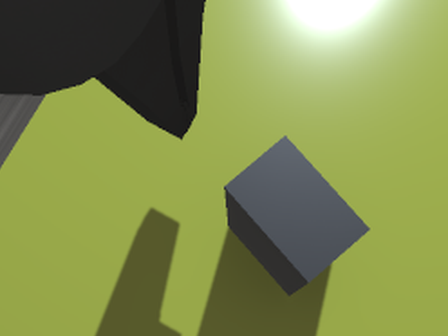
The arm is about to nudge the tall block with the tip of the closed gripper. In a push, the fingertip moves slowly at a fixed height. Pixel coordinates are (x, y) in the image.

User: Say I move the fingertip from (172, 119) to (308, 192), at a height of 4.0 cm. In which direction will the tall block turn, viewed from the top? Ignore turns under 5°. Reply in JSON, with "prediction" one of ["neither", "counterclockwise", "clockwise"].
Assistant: {"prediction": "clockwise"}
